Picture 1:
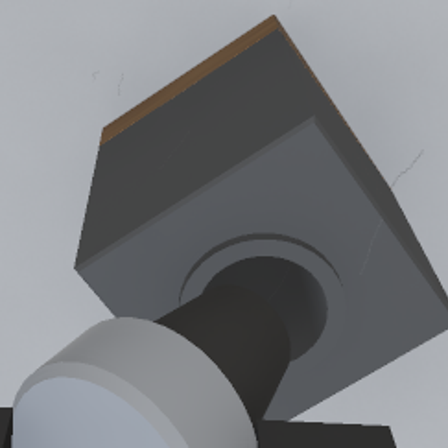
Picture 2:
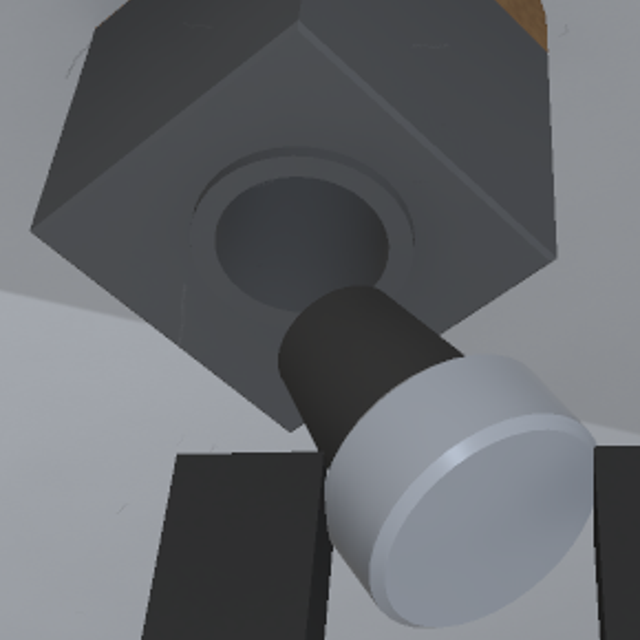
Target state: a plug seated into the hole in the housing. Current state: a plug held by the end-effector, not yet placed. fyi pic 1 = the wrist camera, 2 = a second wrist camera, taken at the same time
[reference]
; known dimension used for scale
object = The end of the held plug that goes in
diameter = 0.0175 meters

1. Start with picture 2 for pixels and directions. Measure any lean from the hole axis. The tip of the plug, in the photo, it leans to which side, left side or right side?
left
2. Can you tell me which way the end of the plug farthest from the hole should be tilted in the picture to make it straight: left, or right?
Left
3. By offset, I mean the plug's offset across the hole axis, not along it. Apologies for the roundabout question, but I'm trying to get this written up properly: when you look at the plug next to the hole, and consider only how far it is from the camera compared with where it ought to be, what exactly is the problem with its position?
It's too far from the camera
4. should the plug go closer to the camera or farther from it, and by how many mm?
closer to the camera, 3.2 mm
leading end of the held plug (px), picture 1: (241, 335)
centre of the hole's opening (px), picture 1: (262, 313)
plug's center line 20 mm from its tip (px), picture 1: (152, 430)
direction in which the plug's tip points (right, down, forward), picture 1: [0.52, -0.18, 0.84]
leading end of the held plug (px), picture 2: (338, 341)
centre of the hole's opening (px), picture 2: (301, 246)
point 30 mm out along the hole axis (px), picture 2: (274, 455)
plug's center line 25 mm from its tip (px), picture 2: (469, 500)
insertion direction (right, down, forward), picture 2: [0.02, -0.61, 0.79]
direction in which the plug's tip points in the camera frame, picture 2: [-0.51, -0.52, 0.68]
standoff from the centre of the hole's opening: 0.0103 m
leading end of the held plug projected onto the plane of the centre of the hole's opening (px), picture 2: (344, 275)
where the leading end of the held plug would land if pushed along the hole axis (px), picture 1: (235, 287)
